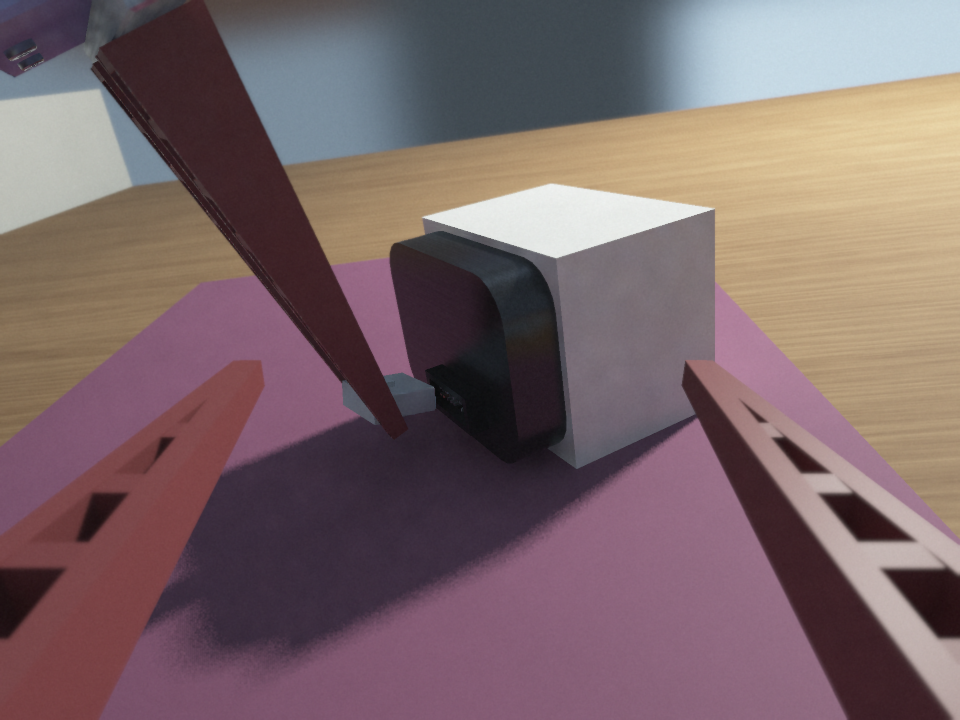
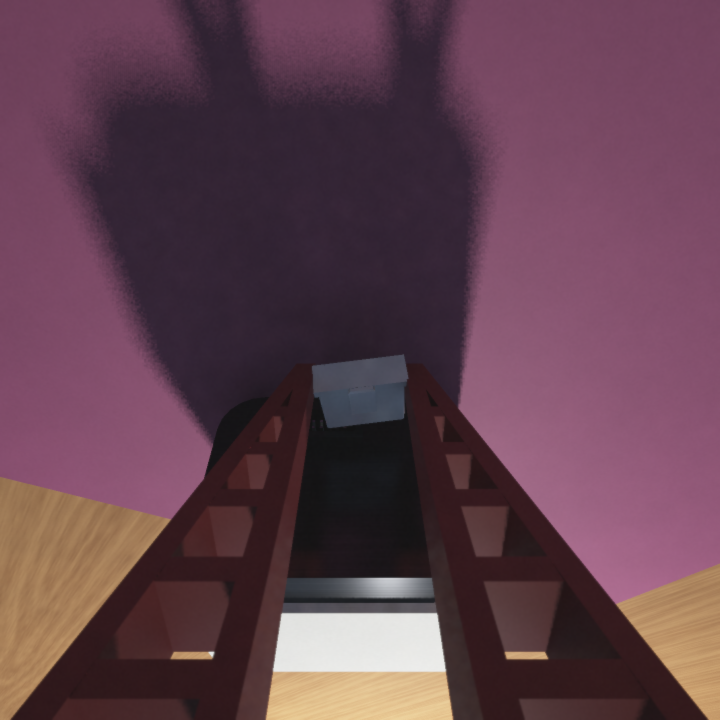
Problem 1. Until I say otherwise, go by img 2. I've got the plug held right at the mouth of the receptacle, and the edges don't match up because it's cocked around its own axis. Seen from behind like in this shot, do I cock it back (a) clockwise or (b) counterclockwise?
a
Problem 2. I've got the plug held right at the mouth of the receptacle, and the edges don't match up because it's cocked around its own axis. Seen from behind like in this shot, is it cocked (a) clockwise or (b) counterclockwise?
b
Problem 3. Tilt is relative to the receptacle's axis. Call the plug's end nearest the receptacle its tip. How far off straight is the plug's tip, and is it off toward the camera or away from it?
12°, away from the camera
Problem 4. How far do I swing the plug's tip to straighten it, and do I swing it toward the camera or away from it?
12°, toward the camera
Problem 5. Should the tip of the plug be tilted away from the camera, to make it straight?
No
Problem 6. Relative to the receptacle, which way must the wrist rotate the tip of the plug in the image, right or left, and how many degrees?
Left, 5 degrees
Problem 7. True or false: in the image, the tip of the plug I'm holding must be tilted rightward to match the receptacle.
False
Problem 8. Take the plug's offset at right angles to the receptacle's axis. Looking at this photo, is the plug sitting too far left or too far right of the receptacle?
It's sitting too far right.
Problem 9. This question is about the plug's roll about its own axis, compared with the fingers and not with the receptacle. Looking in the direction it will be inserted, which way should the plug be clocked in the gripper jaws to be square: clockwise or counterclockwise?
Clockwise
